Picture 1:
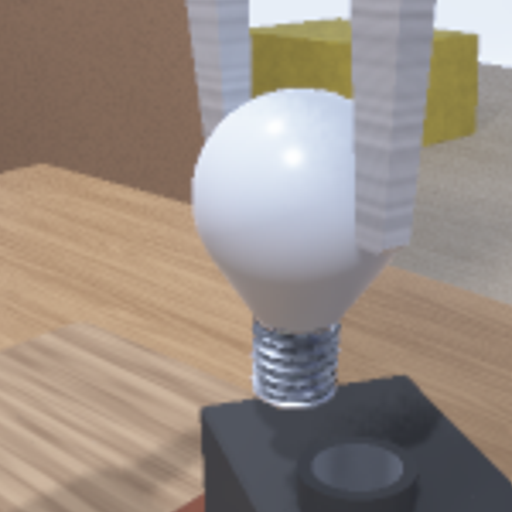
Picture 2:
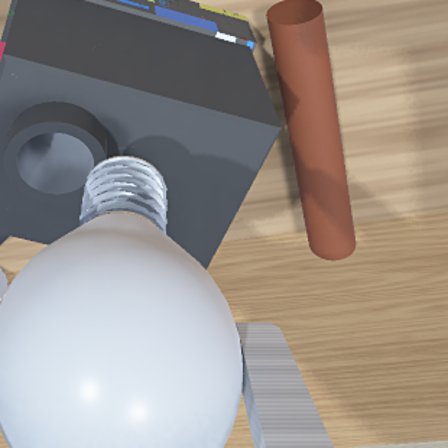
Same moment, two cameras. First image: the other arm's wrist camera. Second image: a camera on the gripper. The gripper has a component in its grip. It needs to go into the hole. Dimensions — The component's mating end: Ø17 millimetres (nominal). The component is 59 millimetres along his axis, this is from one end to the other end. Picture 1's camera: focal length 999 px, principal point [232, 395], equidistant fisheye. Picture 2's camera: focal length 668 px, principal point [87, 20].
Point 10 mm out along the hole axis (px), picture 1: [359, 420]
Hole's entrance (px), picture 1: [357, 466]
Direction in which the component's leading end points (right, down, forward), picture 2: [0.10, -0.45, 0.89]
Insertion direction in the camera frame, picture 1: [0.03, 0.89, 0.46]
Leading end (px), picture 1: [293, 388]
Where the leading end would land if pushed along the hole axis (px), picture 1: [293, 439]
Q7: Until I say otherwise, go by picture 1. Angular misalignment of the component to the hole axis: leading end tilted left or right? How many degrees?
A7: 2 deg left
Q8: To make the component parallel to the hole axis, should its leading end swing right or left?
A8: Right
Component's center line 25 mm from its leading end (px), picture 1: [298, 271]
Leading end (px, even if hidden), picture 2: [125, 186]
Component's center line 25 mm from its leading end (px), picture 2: [119, 282]
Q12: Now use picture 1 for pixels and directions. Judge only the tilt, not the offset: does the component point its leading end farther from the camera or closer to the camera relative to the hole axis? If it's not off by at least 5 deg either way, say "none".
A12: none
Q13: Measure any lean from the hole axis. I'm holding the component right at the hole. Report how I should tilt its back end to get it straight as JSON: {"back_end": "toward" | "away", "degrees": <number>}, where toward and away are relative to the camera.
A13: {"back_end": "away", "degrees": 4}
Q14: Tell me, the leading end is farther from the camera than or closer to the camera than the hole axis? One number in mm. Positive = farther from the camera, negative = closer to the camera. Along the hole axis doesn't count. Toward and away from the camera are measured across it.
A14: 10
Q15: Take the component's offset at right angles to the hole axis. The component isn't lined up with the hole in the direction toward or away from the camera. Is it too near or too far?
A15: Too far
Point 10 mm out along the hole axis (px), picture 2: [52, 194]
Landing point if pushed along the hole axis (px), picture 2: [124, 151]
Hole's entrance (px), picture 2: [55, 164]
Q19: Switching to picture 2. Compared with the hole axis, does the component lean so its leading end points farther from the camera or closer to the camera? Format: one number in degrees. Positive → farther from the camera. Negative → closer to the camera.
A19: 0
